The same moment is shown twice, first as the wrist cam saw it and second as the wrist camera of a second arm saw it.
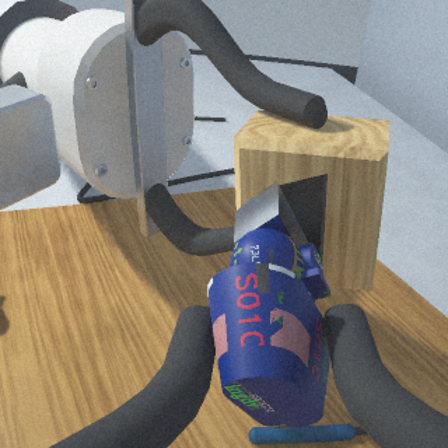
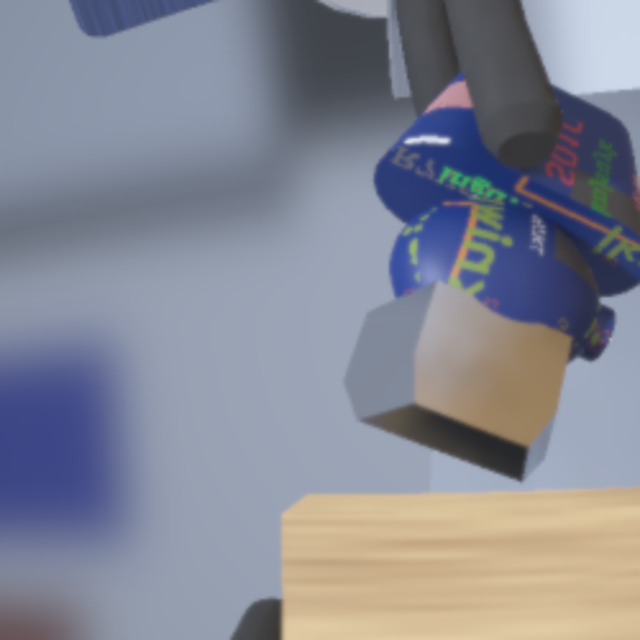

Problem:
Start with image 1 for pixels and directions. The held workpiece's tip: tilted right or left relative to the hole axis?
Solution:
Left

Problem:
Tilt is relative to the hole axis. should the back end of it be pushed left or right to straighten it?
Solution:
left

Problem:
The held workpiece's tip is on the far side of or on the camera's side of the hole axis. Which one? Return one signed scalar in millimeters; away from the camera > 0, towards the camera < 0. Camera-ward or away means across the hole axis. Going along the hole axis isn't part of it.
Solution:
-3.2

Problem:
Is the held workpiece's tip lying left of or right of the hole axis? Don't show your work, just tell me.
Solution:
Left

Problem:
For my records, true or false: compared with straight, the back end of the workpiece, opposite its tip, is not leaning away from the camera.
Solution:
False

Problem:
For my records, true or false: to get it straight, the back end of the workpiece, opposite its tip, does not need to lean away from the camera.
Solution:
True

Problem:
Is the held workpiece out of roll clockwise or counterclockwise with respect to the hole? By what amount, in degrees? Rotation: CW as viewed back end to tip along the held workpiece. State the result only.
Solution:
20 degrees counterclockwise

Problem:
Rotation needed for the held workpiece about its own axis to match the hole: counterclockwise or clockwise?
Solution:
Clockwise

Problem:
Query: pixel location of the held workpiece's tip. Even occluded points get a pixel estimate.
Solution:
(273, 215)

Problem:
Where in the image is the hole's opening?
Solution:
(296, 222)

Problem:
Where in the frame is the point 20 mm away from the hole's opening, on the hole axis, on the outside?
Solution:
(277, 269)

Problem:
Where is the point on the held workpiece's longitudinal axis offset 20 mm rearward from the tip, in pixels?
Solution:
(274, 285)

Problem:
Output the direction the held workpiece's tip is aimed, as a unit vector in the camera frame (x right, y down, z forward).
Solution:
[0.00, -0.59, 0.80]

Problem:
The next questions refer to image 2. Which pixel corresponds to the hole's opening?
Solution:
(505, 505)

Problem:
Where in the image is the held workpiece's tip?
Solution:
(456, 439)

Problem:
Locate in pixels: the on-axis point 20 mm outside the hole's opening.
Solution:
(499, 321)

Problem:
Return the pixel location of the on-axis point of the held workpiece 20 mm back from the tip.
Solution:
(499, 279)

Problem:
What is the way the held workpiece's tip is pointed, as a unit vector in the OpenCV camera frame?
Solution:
[-0.20, 0.82, -0.53]

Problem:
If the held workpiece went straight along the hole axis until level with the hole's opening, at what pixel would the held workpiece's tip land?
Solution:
(457, 502)

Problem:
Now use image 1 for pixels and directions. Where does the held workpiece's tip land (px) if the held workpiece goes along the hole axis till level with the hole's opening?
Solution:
(279, 202)

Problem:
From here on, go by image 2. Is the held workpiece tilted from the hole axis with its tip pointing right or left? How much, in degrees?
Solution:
14 degrees left

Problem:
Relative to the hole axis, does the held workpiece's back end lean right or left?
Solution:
Right

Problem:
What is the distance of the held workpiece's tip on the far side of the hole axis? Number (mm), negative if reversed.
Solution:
-4.4

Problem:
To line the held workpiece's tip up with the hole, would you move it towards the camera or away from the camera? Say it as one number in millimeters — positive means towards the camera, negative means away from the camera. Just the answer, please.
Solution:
-4.4
